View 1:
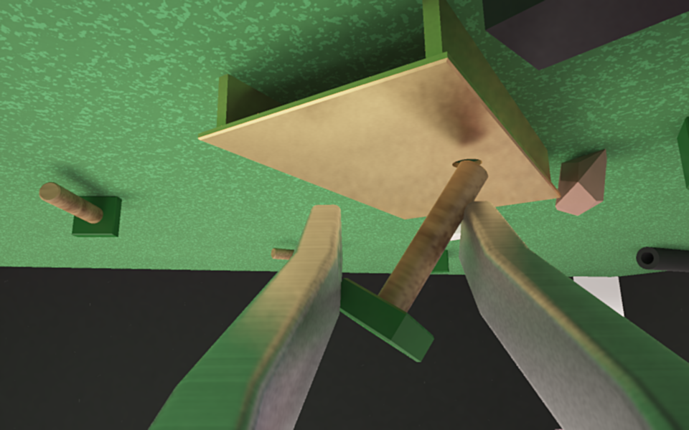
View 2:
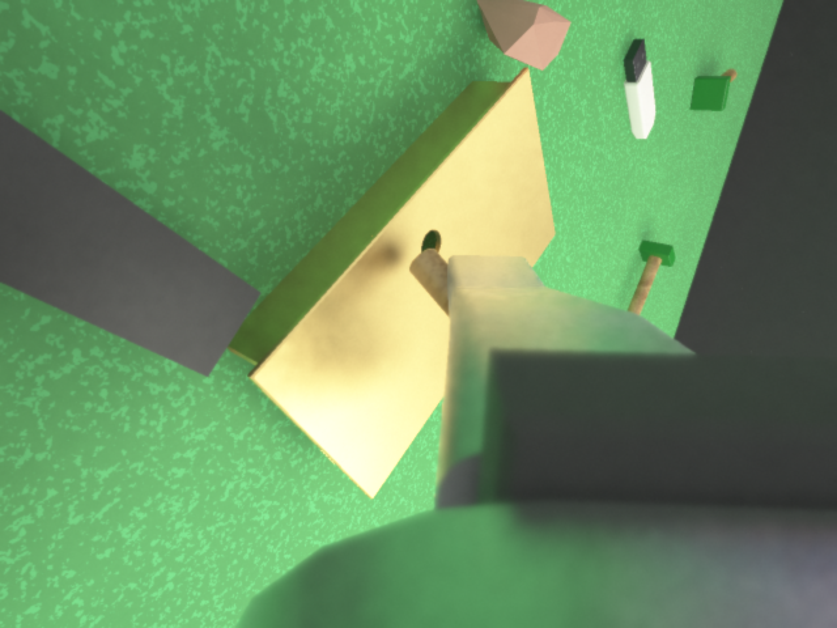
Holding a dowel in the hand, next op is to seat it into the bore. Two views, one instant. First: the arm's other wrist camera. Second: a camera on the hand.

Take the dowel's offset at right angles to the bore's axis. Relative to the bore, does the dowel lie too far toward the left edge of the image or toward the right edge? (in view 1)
It lies too far toward the right edge.

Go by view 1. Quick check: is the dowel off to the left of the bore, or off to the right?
It's off to the right.

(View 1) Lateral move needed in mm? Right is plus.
-2 mm

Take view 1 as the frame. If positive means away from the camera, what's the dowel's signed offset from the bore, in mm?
-9 mm

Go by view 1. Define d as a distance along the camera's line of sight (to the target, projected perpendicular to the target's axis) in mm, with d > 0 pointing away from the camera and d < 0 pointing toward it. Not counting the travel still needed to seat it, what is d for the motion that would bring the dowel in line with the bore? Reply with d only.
9

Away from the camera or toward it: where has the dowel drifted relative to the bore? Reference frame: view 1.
Toward it

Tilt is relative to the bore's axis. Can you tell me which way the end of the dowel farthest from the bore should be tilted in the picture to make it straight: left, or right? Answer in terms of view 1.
Right

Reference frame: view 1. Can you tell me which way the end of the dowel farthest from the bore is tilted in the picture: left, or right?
Left
